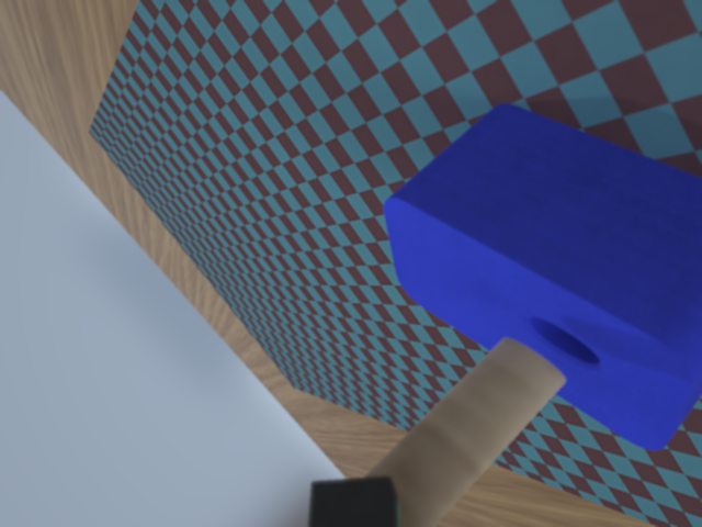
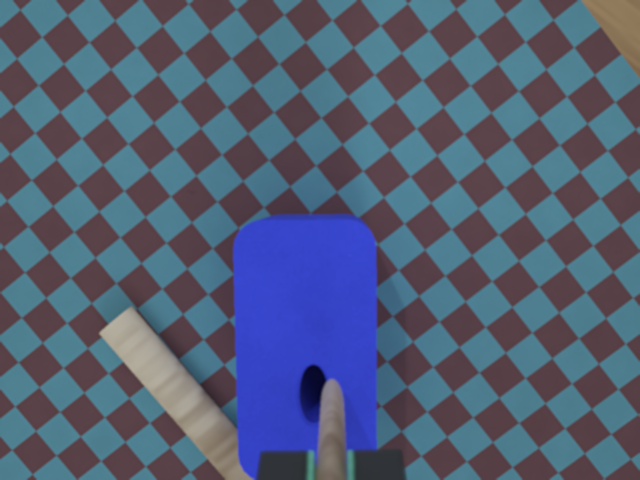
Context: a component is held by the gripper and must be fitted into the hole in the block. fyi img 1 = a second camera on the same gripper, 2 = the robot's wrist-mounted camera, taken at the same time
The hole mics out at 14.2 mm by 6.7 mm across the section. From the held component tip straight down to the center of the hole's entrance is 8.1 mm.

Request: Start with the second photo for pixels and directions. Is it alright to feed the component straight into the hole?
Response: Not yet. Tilt the component's rear end 2.1° to the far side, pivoting on its tip. Move the component 4.6 mm left and 0.7 mm to the far side. Then slide it straight in.
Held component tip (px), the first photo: [533, 359]
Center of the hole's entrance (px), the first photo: [561, 342]
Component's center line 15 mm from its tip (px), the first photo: [473, 421]
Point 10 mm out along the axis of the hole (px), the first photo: [526, 382]
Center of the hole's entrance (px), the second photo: [313, 394]
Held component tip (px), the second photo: [332, 406]
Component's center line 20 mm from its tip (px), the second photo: [332, 441]
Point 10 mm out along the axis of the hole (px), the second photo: [311, 410]
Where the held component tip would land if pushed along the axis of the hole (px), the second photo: [333, 394]
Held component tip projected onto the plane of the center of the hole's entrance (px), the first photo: [562, 326]
